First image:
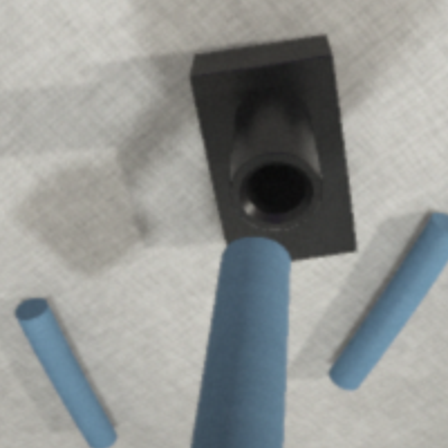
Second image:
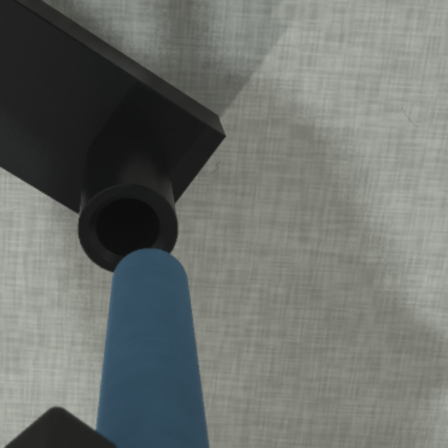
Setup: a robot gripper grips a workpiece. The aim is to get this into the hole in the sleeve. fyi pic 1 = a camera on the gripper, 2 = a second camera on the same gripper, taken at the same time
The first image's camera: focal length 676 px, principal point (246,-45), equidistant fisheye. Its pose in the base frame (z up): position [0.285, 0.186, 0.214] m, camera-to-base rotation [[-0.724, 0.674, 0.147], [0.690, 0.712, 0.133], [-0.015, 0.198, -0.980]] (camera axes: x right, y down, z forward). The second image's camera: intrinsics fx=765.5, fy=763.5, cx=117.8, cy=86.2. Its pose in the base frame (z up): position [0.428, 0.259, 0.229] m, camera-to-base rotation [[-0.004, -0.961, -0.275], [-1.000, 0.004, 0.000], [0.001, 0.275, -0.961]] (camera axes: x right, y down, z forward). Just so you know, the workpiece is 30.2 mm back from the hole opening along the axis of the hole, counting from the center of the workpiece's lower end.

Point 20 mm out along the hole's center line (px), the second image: (129,273)
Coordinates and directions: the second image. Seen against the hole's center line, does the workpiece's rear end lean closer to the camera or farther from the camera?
Closer
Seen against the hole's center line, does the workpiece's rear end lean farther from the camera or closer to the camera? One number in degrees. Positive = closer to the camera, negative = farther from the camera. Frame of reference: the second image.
+6.8
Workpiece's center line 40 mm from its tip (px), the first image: (240,412)
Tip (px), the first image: (255,262)
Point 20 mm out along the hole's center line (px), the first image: (278,237)
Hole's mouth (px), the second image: (128,230)
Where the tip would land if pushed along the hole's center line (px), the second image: (144,217)
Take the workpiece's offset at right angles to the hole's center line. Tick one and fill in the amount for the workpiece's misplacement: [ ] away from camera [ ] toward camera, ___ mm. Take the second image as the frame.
Toward camera, 3.2 mm
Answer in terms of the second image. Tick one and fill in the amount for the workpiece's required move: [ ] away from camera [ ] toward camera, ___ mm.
Away from camera, 3.2 mm
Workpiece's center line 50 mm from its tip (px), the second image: (151,439)
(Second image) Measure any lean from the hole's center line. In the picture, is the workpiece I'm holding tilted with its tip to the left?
No
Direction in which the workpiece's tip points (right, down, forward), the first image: [0.07, -0.30, 0.95]
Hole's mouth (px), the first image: (276,193)
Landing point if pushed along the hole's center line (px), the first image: (256,191)
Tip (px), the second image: (149,284)
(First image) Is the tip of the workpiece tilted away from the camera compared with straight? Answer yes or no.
no
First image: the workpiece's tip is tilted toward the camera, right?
yes
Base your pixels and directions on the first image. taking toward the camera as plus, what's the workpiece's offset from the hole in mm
+0.7 mm
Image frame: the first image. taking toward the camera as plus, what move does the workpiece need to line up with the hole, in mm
-0.7 mm
